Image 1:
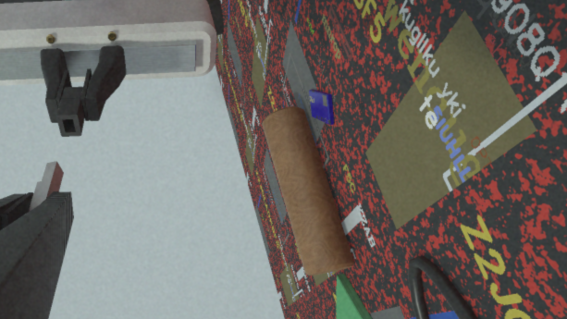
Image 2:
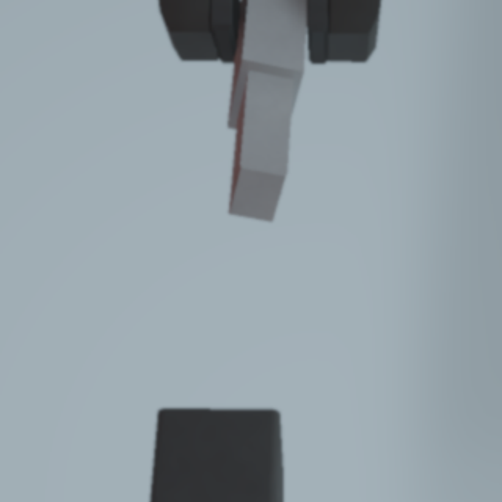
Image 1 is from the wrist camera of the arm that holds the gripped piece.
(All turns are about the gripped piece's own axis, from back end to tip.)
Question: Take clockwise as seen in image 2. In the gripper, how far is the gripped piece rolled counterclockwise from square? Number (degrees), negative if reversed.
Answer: -13
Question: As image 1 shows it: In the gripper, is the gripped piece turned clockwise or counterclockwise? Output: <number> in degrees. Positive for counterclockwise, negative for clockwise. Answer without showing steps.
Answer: +13
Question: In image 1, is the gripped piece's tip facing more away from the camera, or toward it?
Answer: away
